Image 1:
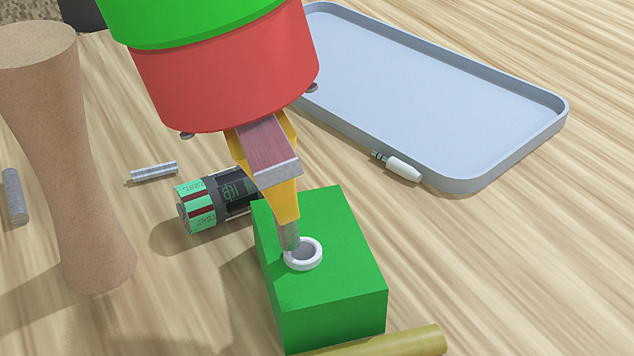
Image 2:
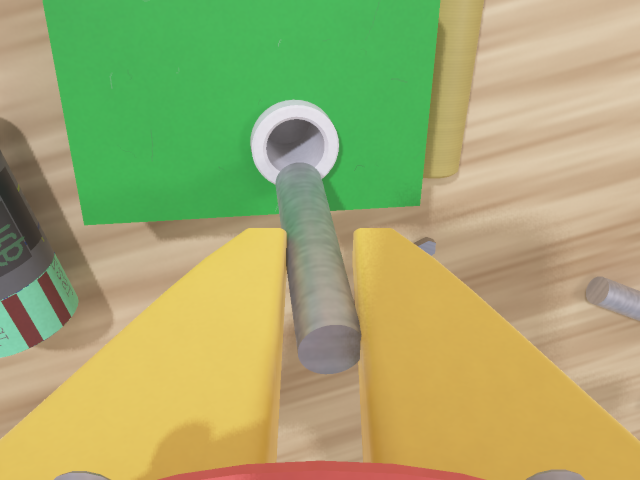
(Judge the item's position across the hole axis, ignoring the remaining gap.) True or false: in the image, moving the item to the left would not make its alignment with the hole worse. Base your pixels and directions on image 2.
False
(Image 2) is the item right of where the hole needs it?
no
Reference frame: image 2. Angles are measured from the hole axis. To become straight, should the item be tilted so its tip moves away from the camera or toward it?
It should be tilted so its tip moves away from the camera.
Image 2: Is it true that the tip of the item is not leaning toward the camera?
No
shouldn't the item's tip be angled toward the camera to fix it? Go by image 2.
no
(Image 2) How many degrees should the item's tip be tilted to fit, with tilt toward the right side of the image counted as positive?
-4°
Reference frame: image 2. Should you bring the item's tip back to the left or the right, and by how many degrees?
The left, 4°
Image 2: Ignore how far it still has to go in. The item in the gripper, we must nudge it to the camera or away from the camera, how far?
To the camera, 5 mm.
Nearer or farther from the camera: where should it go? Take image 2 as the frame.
nearer
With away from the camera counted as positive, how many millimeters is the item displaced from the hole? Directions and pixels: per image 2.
5 mm
